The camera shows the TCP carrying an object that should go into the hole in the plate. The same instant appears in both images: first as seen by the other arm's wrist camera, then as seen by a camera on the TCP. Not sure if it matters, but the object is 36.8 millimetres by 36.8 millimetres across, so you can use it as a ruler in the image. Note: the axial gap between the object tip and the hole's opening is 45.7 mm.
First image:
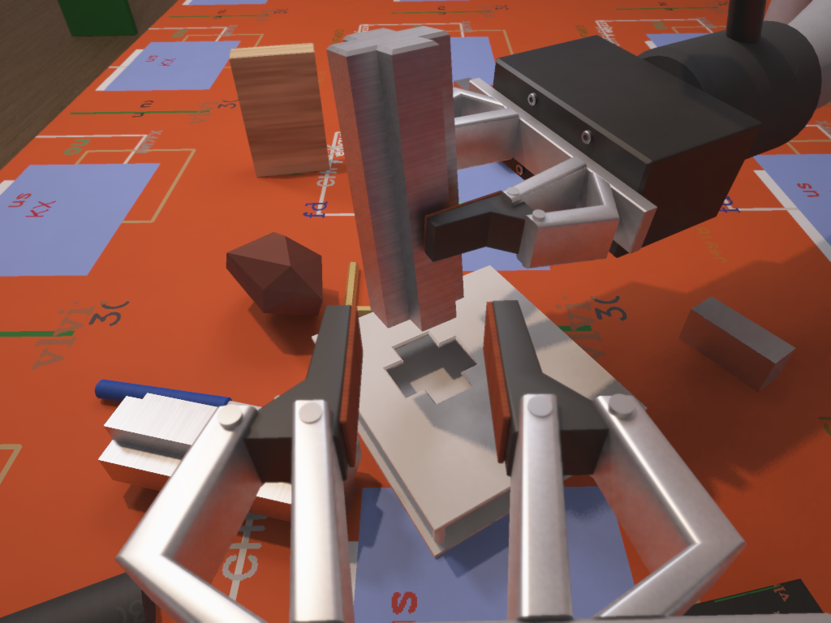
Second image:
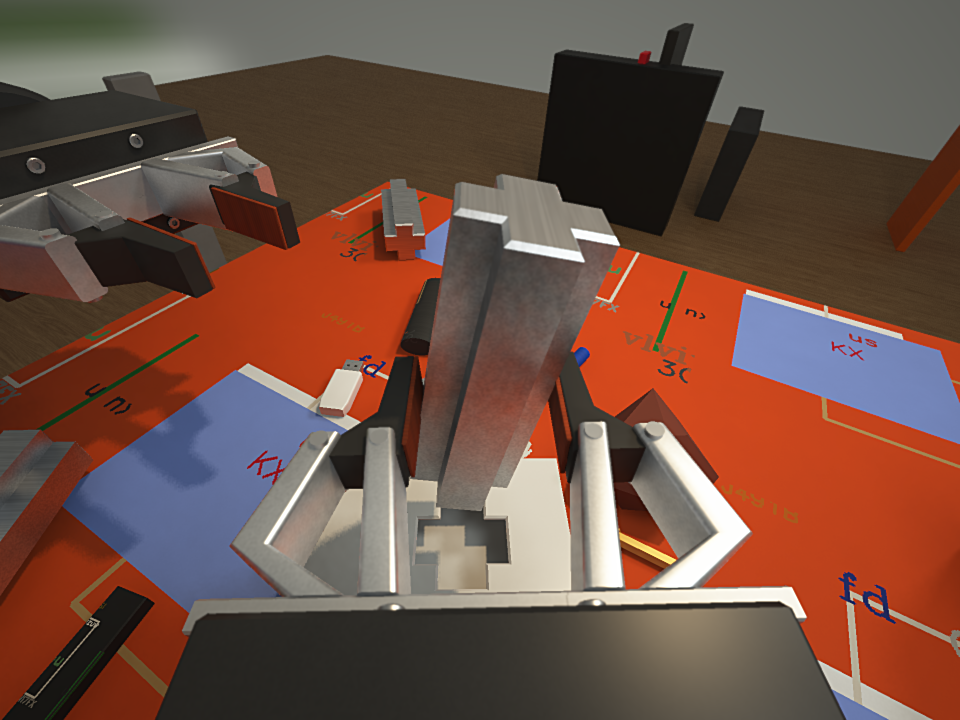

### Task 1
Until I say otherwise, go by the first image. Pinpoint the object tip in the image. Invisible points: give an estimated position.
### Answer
(417, 305)
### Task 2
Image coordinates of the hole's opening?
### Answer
(432, 365)
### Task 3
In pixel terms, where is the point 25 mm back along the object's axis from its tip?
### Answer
(412, 255)
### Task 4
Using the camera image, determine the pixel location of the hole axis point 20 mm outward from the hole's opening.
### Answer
(432, 337)
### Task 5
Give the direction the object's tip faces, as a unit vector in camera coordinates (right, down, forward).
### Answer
[0.09, 0.81, 0.58]
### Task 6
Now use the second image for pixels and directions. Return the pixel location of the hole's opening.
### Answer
(462, 539)
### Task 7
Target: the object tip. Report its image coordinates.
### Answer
(459, 466)
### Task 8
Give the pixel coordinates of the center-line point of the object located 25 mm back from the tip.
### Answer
(470, 427)
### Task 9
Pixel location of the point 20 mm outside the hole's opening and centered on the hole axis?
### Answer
(462, 518)
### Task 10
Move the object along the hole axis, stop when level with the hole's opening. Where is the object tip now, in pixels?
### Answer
(457, 520)
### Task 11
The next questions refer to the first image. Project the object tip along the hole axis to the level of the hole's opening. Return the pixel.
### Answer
(418, 375)
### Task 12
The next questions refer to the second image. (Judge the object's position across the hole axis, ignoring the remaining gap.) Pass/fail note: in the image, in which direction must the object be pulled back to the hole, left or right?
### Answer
Right
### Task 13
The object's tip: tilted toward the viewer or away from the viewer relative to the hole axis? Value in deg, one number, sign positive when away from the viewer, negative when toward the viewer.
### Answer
0
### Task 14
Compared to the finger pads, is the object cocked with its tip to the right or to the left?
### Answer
left
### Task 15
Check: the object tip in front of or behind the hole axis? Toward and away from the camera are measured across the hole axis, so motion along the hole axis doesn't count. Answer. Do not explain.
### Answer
behind
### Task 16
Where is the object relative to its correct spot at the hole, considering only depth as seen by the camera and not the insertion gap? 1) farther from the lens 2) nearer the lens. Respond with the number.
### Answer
1
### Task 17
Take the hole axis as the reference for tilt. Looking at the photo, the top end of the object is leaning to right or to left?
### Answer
right
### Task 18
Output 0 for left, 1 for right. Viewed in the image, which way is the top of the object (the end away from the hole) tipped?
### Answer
1
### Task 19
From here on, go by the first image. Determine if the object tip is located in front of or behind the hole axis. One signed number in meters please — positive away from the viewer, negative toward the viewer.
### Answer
-0.0061
